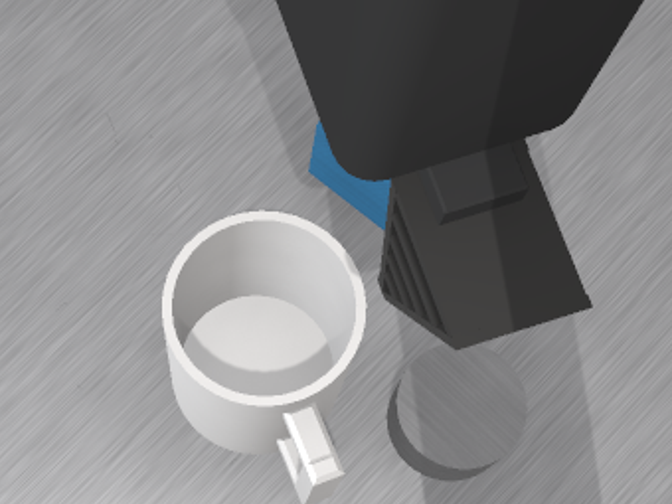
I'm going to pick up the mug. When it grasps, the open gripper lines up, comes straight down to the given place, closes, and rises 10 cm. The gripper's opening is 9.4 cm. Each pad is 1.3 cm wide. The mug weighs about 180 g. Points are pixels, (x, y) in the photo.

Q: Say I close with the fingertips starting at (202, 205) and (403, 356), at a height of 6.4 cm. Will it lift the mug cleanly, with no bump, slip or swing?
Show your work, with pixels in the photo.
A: Way in: clear.
The fingers overlap it by 1.9 cm from their tips.
Width at the pads: 6.2 cm
Once gripped, the pads press on it about 20° from head-on.
Weight: about 180 g
Center of mass: (265, 361), 2.7 cm horizontally from the middle of where it's gripped
The pads can hold that.
Answer: Yes
